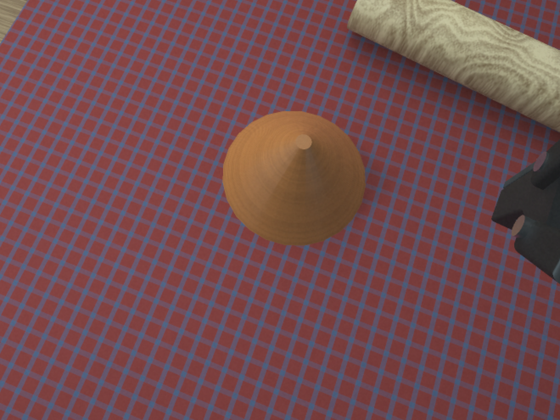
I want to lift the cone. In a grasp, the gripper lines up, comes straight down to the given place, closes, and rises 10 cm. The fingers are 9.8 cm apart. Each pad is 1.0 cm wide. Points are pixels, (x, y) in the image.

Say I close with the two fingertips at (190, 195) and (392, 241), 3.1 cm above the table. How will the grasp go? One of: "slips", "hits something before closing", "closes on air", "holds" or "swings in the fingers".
closes on air
